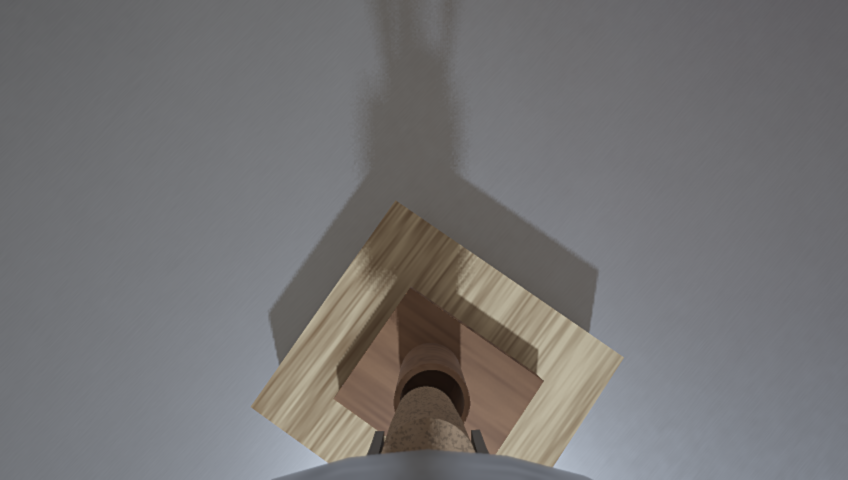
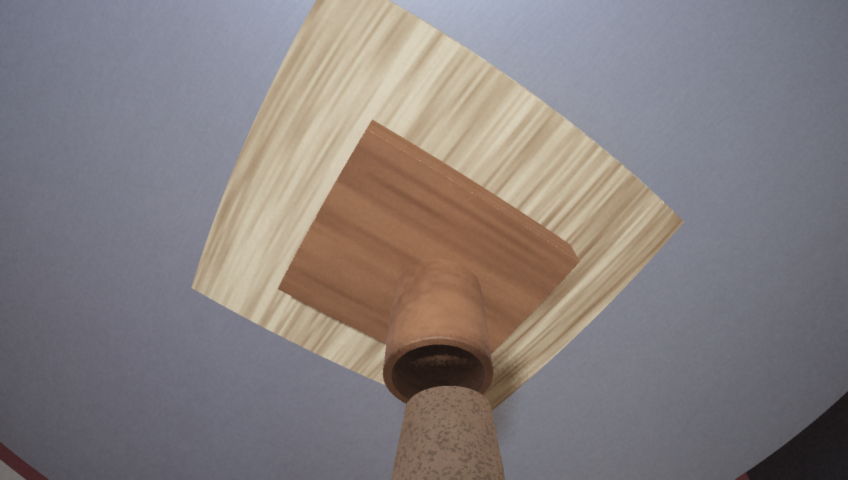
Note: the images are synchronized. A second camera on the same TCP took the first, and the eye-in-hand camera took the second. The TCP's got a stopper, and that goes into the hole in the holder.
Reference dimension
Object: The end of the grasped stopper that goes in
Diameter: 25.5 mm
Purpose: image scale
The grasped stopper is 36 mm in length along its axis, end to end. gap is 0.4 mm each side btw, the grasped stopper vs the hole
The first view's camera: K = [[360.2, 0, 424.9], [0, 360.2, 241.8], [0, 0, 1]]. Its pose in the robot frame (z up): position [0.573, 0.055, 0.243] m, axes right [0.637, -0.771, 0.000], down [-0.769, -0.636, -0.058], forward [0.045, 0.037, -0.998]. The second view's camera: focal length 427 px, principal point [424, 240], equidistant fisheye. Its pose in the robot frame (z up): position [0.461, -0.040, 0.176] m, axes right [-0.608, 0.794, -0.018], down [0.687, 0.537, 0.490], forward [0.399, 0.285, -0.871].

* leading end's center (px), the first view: [425, 417]
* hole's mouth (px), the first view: [432, 402]
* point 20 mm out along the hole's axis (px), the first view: [433, 424]
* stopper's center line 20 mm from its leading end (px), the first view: [427, 442]
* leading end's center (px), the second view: [448, 412]
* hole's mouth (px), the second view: [438, 377]
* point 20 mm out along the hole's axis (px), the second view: [438, 436]
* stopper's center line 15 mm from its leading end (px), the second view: [448, 462]
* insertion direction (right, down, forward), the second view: [0.02, -0.49, 0.87]
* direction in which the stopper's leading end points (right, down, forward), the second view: [0.04, -0.52, 0.85]
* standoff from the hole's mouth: 12.8 mm
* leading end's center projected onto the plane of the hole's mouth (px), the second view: [447, 376]
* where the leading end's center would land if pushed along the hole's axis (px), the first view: [425, 404]

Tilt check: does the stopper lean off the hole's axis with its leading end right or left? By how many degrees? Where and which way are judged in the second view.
right, 1.0°

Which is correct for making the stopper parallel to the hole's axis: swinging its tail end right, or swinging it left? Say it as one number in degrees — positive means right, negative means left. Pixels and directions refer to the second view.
+1.0
